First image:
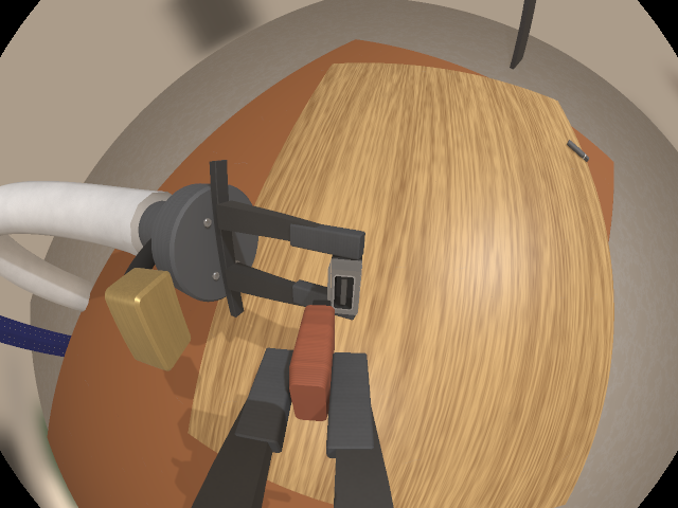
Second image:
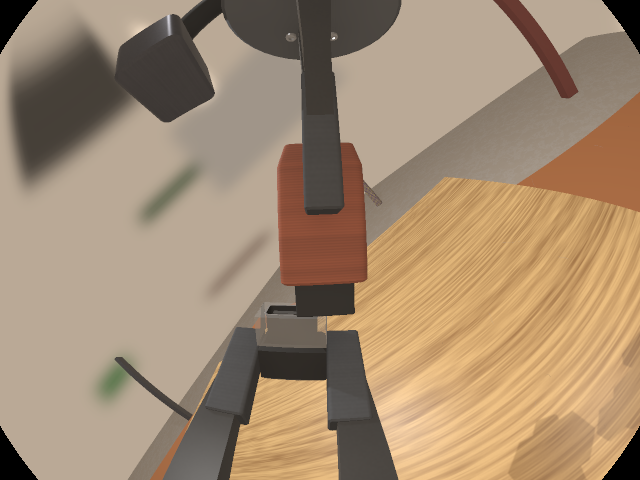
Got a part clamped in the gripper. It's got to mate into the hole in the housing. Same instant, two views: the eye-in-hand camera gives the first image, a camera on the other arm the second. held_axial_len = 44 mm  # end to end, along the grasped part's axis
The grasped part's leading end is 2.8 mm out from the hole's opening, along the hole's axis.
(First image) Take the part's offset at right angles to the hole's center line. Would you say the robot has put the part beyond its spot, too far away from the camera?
Yes

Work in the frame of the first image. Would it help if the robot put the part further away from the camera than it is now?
No

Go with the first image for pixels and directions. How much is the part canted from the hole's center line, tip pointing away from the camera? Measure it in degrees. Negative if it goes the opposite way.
3

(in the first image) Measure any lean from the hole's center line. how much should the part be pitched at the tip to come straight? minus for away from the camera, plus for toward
+3°

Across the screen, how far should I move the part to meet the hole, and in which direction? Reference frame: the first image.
6.5 mm to the right

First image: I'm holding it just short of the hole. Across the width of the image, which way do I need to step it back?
To the right.

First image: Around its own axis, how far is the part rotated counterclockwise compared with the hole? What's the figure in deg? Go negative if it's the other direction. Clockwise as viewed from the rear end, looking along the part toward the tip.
2

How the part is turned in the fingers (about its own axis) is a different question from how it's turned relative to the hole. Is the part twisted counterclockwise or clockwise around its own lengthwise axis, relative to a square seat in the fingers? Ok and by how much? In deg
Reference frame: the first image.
0 degrees
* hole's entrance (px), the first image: (343, 293)
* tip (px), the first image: (322, 315)
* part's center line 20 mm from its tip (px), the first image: (317, 347)
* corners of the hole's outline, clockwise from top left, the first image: (334, 275), (354, 277), (351, 309), (333, 307)
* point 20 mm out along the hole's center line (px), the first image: (338, 325)
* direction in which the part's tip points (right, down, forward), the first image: [0.03, -0.36, 0.93]
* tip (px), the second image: (325, 312)
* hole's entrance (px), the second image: (292, 310)
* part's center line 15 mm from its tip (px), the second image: (323, 257)
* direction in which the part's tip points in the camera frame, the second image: [0.04, 1.00, 0.01]
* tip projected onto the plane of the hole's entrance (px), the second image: (325, 321)
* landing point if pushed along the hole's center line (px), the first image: (323, 311)

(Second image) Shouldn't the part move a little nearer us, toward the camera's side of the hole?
No
